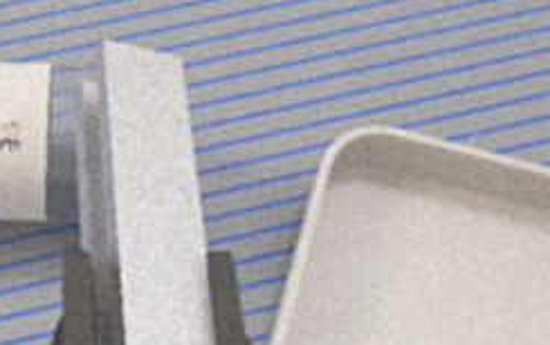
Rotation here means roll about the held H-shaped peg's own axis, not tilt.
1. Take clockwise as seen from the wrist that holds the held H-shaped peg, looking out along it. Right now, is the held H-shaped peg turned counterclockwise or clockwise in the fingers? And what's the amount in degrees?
19° clockwise
